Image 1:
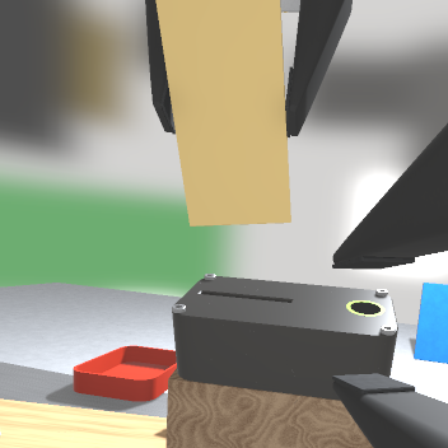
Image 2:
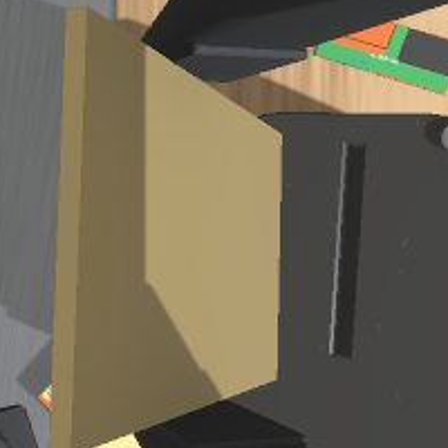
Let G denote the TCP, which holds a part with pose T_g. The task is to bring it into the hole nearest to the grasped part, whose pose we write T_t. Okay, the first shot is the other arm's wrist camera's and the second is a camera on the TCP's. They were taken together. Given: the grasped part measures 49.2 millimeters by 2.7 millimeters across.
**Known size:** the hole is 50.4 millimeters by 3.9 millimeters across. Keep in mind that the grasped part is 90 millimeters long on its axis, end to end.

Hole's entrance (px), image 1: x=245, y=296
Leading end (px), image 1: x=240, y=224
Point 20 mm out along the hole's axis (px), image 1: x=245, y=260
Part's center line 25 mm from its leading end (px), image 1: x=234, y=169
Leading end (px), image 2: x=272, y=255
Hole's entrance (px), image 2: x=347, y=250
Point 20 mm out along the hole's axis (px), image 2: x=331, y=254
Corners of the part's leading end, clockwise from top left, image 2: x=268, y=134, x=282, y=134, x=277, y=379, x=263, y=378
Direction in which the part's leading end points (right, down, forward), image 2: [0.50, 0.08, 0.86]
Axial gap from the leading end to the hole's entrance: 40.8 mm
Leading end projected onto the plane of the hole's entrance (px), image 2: x=315, y=245
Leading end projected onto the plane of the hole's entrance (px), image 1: x=241, y=301
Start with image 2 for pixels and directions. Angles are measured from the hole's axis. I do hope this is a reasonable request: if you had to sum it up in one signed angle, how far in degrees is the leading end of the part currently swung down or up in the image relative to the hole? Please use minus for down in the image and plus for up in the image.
-5°
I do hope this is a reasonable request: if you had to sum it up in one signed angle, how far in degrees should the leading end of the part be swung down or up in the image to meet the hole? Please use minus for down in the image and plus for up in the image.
+5°
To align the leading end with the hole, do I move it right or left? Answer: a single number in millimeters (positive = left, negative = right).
-7.4
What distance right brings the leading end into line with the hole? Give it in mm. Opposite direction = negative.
7.4
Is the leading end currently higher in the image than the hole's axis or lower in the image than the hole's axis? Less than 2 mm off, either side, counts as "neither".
neither
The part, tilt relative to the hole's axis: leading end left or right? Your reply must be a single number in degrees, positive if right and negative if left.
0
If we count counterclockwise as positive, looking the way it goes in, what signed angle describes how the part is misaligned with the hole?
4°
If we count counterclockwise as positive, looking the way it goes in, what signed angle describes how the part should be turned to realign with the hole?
-4°
